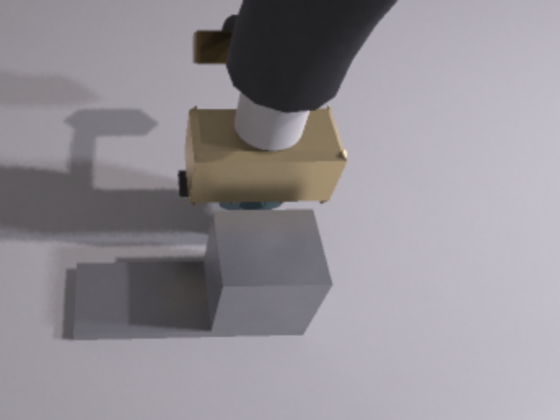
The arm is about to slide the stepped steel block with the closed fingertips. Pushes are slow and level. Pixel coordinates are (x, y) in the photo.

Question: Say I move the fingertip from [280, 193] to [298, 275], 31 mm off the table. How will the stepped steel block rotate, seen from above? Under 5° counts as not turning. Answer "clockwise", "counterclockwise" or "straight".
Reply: clockwise
